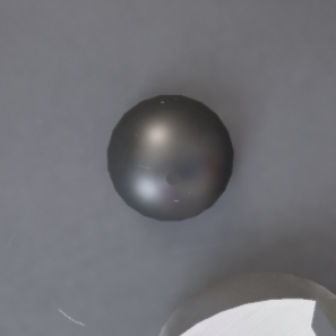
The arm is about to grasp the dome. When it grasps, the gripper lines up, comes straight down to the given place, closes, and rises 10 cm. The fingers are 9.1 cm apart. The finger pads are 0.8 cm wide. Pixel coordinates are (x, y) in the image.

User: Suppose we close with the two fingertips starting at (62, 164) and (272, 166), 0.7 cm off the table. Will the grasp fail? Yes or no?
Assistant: No
